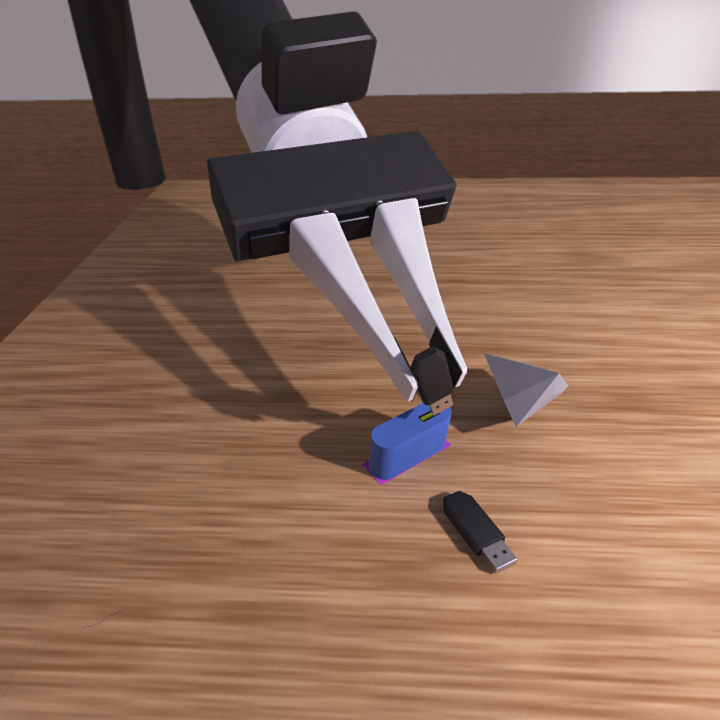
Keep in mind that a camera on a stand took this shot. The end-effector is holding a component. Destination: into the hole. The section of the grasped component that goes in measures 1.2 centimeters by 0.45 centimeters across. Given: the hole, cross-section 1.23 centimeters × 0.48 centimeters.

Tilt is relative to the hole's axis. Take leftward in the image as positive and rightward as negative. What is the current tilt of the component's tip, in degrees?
-15°
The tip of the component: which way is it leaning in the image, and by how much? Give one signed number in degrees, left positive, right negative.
-15°
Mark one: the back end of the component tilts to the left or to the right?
left
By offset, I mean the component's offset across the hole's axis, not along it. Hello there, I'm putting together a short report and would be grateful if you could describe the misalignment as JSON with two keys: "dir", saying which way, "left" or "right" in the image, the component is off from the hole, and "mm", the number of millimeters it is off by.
{"dir": "right", "mm": 6.0}
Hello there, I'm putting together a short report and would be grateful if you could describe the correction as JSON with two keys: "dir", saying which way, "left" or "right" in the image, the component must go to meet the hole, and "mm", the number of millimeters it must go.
{"dir": "left", "mm": 6.0}
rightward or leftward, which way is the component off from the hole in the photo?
rightward
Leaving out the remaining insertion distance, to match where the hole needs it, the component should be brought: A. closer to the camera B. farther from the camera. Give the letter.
B
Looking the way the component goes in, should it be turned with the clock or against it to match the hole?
Against it
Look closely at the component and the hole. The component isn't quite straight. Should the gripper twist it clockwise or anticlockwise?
anticlockwise
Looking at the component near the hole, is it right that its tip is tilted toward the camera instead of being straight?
No
